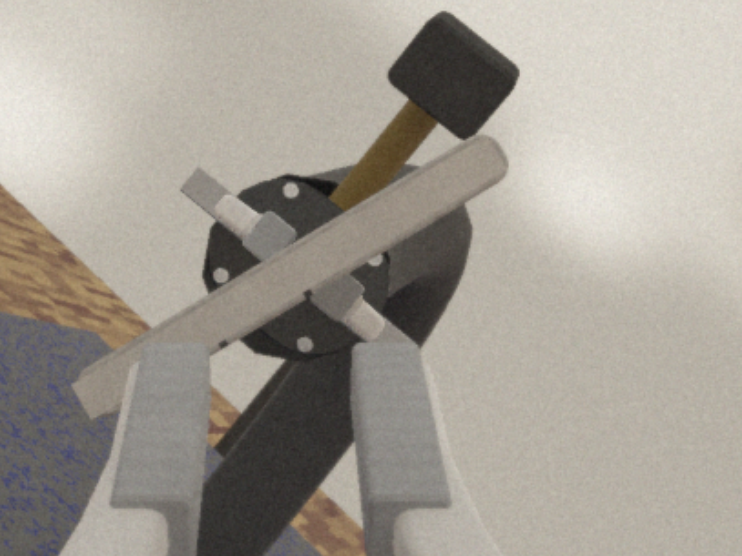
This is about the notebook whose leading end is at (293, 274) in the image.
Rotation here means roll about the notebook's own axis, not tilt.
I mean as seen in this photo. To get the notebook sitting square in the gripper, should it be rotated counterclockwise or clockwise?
Counterclockwise
